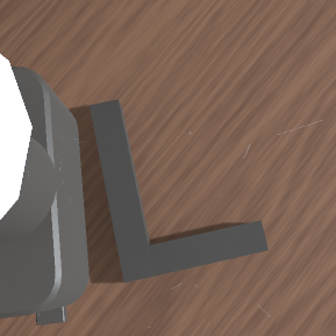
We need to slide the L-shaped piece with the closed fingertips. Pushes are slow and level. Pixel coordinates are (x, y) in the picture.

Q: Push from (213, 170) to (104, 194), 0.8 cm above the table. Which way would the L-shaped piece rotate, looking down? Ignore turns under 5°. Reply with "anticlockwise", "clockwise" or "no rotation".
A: anticlockwise
